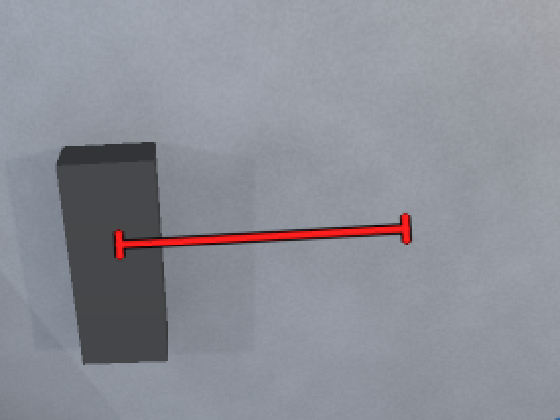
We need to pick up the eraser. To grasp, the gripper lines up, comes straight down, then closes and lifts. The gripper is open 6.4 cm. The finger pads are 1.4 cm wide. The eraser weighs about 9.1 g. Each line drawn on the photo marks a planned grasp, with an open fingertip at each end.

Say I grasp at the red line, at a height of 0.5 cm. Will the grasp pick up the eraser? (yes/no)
no
